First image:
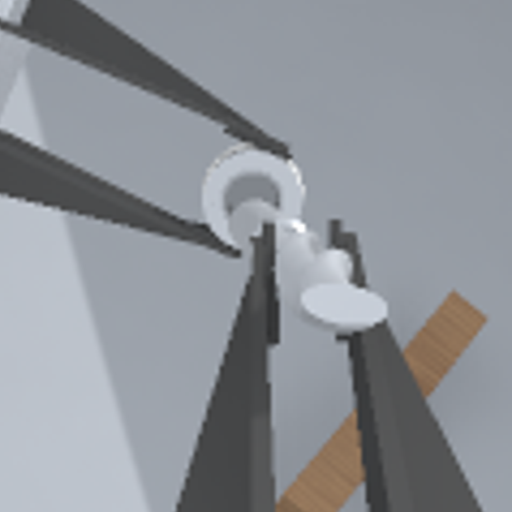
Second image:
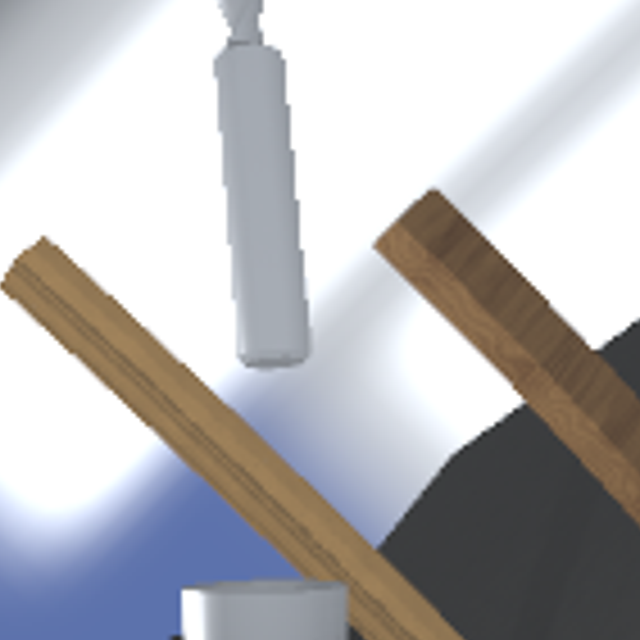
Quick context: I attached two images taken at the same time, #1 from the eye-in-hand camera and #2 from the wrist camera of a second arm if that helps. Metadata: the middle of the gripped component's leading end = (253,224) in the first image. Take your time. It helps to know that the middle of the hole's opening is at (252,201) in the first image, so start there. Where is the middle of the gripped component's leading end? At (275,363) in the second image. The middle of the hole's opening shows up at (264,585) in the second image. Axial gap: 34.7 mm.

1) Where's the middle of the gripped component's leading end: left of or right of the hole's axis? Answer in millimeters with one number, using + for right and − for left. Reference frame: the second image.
3
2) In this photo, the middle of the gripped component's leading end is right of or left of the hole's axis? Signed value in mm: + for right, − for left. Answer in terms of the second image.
3
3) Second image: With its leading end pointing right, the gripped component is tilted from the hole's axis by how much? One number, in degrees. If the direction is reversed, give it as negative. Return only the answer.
3
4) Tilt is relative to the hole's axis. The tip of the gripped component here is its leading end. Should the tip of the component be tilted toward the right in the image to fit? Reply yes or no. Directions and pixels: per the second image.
no
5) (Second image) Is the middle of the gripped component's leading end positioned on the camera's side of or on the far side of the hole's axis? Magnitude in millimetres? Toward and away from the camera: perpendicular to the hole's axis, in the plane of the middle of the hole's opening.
Far side, 2 mm
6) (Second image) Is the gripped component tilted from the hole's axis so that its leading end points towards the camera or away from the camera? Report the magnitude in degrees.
Towards, 5 degrees
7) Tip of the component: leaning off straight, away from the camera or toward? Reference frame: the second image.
Toward
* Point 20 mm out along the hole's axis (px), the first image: (252,206)
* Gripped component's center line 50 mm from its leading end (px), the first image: (279,247)
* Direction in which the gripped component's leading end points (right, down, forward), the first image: [-0.11, -0.17, 0.98]
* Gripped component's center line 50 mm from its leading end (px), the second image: (249,71)
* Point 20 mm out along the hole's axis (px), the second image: (260,457)
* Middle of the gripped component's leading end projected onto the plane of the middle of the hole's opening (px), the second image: (281,584)
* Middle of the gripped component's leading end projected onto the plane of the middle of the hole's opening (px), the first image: (253,212)
